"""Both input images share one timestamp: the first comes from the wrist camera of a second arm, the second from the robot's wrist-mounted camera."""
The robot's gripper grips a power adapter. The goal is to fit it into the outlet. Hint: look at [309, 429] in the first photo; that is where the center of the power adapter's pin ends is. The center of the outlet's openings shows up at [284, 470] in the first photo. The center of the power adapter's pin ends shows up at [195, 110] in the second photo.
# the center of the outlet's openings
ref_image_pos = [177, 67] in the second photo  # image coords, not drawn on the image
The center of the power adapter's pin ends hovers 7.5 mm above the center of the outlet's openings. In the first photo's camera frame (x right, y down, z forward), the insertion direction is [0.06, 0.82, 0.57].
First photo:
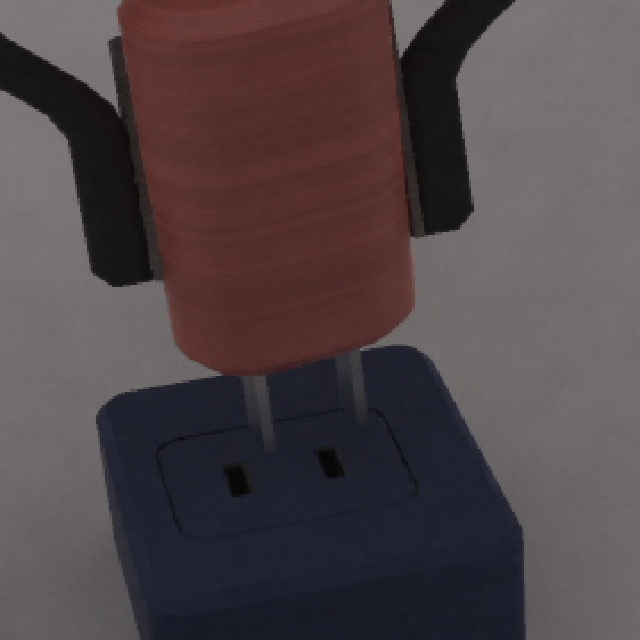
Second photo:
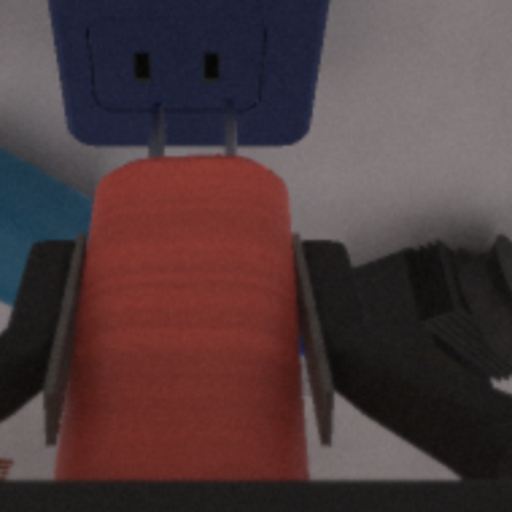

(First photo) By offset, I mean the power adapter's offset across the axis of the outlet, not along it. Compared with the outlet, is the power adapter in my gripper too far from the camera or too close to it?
It's too close to the camera.
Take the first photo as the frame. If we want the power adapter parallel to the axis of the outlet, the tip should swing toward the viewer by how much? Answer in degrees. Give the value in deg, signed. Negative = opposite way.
+1.2
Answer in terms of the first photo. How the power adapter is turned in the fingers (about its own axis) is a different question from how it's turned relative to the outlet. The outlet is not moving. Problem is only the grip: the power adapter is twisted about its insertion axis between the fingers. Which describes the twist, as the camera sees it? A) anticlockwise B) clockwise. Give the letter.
A
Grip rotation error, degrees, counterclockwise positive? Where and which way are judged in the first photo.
+7.6°
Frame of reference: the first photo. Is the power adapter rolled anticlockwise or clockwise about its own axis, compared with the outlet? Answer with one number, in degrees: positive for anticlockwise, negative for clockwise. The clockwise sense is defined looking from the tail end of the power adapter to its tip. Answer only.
+7.6
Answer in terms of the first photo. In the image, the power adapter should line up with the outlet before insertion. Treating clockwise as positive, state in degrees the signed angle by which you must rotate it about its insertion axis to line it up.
+7.6°
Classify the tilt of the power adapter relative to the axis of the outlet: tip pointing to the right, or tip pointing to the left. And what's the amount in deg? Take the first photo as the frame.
2.0 degrees right
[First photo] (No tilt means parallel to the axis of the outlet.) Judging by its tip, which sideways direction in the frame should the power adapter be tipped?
Left
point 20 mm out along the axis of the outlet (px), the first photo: [271, 339]
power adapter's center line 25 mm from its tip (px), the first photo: [286, 260]
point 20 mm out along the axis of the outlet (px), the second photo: [175, 160]
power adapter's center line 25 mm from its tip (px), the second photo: [190, 243]
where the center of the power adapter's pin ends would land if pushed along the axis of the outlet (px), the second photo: [194, 77]
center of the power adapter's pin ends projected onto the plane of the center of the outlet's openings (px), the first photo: [313, 477]
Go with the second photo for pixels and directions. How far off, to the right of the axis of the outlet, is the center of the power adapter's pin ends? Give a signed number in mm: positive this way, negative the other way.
+3
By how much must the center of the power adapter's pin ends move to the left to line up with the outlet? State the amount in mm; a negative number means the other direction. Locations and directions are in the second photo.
+3
